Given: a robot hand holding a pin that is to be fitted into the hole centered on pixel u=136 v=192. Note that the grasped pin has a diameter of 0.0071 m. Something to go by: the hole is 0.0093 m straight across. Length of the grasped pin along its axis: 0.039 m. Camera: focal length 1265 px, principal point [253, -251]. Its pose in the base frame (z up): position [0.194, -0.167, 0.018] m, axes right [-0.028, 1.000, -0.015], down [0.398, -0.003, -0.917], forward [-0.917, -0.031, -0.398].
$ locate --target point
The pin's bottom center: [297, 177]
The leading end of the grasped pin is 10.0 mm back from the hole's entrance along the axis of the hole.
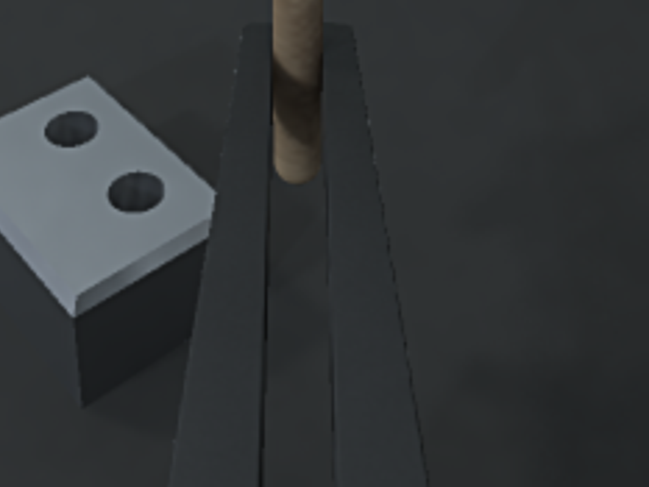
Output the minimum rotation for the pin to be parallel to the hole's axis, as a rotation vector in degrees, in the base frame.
[0, 0, 0]

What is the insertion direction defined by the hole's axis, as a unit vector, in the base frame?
[0.00, 0.00, -1.00]

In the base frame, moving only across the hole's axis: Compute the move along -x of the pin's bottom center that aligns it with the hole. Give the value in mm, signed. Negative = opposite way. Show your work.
Move right ≈ -25.2 mm, along [-0.08, 1.00, 0.00]
Move farther from the camera ≈ 9.5 mm, along [-1.00, -0.08, 0.00]
x: -25.2 × -0.08 + 9.5 × -1.0 = -7.5 mm
=> 7.5

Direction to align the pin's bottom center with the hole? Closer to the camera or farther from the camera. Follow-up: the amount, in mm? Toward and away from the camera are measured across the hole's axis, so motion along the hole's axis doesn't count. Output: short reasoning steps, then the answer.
Bottom at [297, 177], hole at [136, 192]
Gap along the axis ≈ 10.0 mm
Pushed straight in, it lands at [297, 228]
Its miss has a component of 44.2 px closer to the camera
Scale that way ≈ 4.63 px/mm
Offset = 44.2 / 4.63 = 9.5 mm
=> Farther, 9.5 mm

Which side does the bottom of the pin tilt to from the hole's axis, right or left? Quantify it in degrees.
0 degrees

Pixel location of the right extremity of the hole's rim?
[165, 190]

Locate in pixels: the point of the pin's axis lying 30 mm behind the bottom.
[297, 12]

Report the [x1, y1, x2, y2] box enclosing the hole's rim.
[107, 171, 165, 213]

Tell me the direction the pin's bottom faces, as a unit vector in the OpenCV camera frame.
[0.02, 0.92, 0.40]

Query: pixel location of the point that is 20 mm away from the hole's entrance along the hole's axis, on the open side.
[129, 91]

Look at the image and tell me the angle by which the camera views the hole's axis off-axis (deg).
48 degrees

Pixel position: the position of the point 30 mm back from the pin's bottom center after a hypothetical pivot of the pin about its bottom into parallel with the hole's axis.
[297, 12]
